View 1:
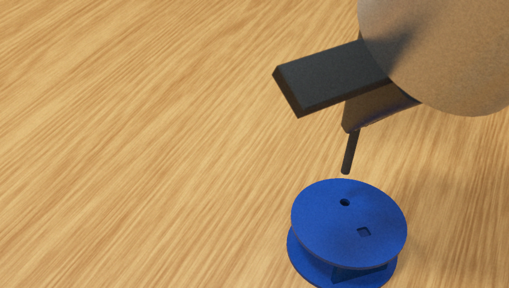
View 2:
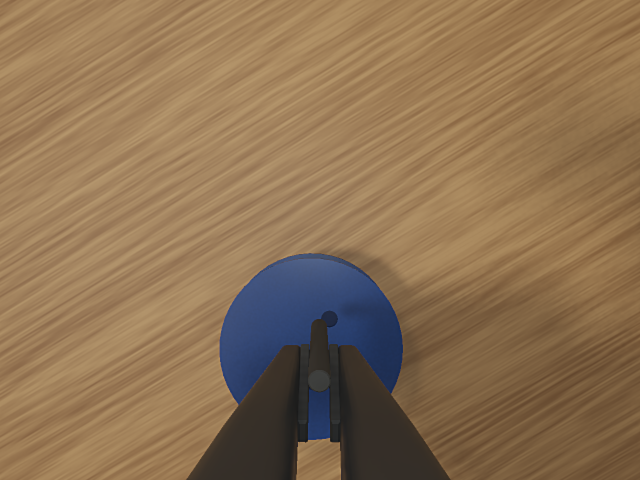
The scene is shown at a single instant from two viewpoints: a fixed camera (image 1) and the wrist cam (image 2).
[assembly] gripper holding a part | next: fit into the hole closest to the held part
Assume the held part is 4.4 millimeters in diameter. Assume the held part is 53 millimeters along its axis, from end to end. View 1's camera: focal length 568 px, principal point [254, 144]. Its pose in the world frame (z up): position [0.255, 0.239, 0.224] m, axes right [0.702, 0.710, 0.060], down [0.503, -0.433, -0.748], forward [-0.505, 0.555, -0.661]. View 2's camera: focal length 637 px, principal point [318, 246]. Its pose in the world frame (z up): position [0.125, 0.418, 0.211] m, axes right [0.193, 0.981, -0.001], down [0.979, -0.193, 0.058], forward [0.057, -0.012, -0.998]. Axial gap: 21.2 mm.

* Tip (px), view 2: [319, 326]
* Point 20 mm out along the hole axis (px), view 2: [330, 331]
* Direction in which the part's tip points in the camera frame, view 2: [0.00, -0.07, 1.00]
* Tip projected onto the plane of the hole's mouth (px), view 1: [337, 202]
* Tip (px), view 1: [345, 172]
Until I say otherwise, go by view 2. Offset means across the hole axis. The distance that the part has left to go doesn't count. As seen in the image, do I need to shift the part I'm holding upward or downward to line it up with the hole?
downward
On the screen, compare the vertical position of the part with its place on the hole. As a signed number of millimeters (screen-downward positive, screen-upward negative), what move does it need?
+1.6 mm
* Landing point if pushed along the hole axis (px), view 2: [319, 313]
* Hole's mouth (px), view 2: [329, 319]
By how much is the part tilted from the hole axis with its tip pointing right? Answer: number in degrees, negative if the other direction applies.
0
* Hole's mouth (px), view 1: [344, 202]
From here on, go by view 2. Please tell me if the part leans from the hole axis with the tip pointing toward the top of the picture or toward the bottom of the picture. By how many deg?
1° up
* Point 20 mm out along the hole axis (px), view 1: [351, 173]
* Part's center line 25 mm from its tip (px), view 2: [319, 347]
